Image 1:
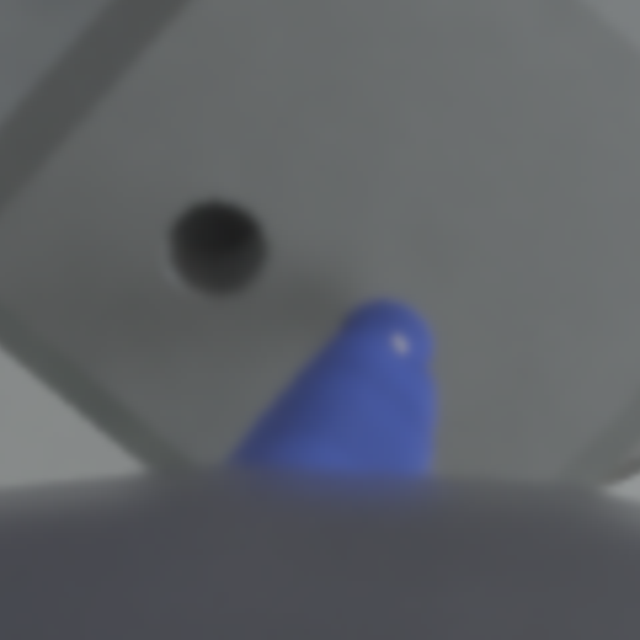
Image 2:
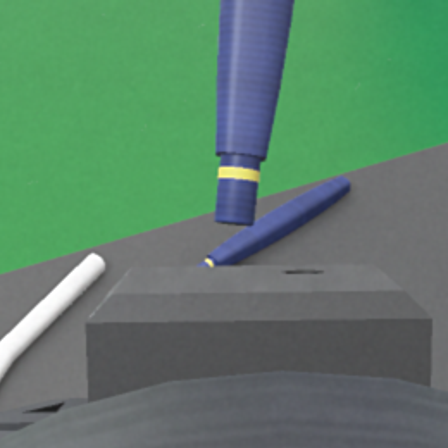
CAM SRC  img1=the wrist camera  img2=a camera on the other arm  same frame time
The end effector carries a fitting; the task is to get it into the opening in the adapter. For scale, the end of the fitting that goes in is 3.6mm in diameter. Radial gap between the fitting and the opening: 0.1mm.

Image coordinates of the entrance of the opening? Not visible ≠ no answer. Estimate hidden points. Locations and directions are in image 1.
(215, 250)
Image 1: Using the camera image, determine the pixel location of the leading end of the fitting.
(385, 343)
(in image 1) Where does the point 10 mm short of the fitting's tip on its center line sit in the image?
(343, 436)
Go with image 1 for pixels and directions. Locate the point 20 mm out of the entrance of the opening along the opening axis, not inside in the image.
(209, 423)
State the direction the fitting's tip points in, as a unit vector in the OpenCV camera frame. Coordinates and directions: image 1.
[0.20, -0.38, 0.90]
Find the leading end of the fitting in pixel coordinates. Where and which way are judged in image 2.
(233, 223)
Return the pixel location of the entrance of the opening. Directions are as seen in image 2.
(303, 271)
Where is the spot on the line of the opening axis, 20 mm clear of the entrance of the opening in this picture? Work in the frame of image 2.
(303, 42)
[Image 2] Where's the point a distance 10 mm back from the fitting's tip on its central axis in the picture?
(245, 109)
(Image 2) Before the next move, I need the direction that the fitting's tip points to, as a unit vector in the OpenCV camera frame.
[-0.10, 0.99, 0.10]
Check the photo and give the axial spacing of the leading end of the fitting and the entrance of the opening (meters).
0.0046
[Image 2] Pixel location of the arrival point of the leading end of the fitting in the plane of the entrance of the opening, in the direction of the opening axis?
(234, 275)
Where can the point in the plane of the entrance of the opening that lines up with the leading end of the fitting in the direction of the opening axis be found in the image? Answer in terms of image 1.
(382, 306)
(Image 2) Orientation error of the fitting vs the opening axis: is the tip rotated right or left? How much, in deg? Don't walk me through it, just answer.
7 deg left
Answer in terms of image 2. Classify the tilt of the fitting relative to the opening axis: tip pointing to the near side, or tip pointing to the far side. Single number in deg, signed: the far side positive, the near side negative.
-8
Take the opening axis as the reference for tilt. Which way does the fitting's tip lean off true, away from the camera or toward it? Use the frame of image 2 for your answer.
Toward
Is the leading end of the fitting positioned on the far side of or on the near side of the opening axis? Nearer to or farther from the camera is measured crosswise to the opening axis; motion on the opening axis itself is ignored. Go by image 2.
near side
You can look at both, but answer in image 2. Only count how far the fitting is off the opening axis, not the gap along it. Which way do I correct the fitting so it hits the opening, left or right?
right
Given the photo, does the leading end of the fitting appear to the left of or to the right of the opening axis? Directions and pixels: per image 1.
right
